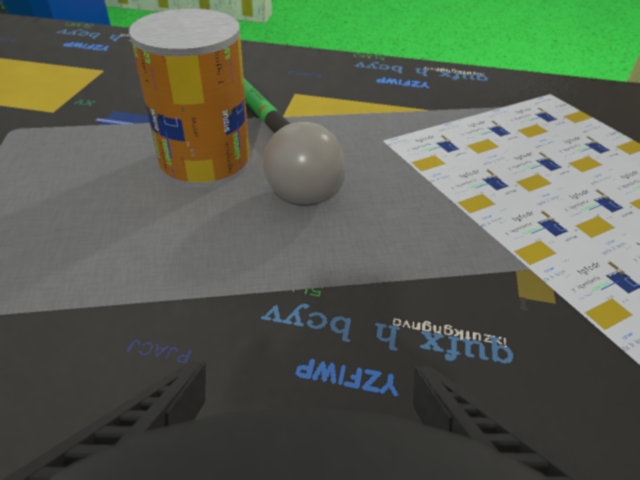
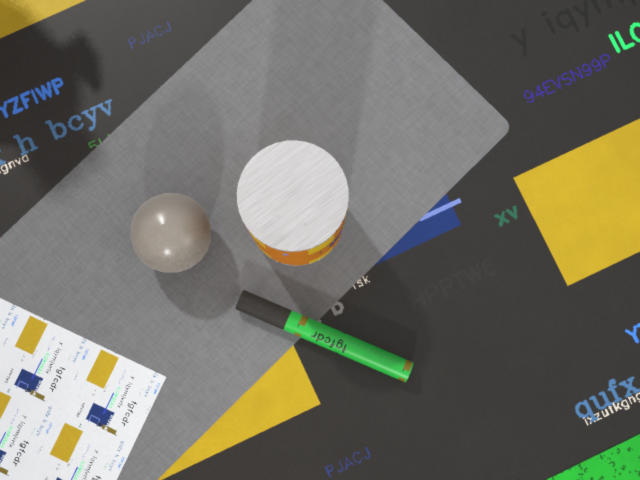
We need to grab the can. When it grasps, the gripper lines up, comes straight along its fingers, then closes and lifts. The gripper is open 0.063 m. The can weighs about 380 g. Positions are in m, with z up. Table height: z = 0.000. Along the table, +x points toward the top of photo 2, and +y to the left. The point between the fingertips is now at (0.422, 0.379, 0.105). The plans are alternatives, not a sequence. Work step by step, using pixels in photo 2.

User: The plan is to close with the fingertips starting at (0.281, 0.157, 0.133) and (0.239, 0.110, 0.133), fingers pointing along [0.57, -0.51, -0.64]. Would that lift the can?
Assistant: Open fingertips: (270, 152) and (344, 218)
Their height above the table: 0.133 m
Way in: clear.
Between the pads: nothing. They close 0.024 m to the side of it.
Answer: No.

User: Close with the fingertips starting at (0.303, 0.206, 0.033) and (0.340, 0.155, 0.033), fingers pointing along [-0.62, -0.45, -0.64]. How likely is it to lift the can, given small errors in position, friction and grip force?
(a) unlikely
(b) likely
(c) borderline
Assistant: Open fingertips: (211, 152) and (279, 104)
Their height above the table: 0.033 m
Way in: clear.
Between the pads: nothing. They close 0.044 m short of it.
Answer: a
